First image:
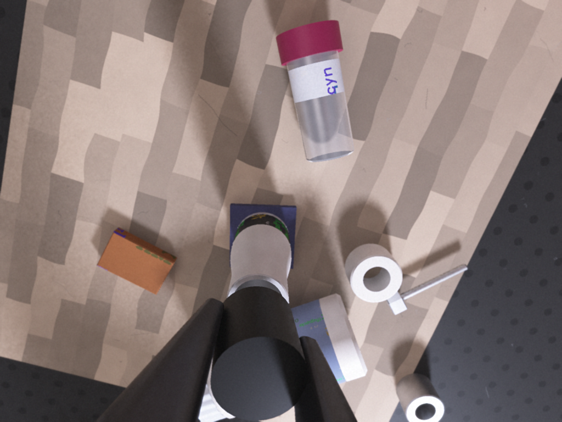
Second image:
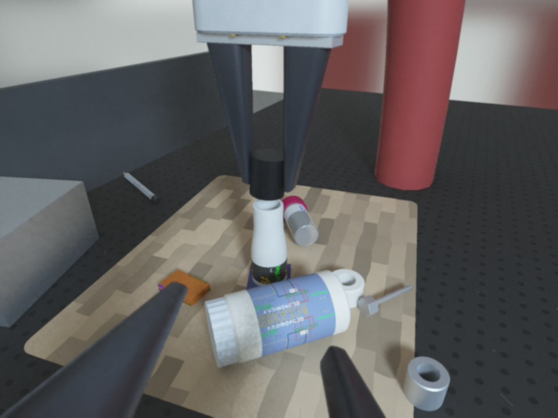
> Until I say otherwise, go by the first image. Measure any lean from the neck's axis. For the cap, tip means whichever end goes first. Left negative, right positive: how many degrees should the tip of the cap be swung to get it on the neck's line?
5.0°
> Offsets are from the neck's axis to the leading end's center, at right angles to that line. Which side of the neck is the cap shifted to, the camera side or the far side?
The far side, 1.4 mm.
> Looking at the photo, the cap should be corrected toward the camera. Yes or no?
Yes
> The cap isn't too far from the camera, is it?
Yes, it is.
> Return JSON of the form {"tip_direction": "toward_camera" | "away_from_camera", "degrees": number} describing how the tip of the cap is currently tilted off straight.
{"tip_direction": "away_from_camera", "degrees": 1.8}
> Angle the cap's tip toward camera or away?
toward
